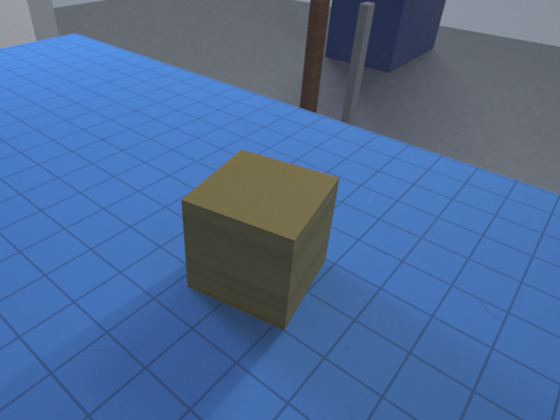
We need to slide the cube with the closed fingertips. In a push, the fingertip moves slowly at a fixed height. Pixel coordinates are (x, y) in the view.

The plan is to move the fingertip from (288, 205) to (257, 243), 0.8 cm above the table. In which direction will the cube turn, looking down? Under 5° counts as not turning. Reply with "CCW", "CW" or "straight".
CCW
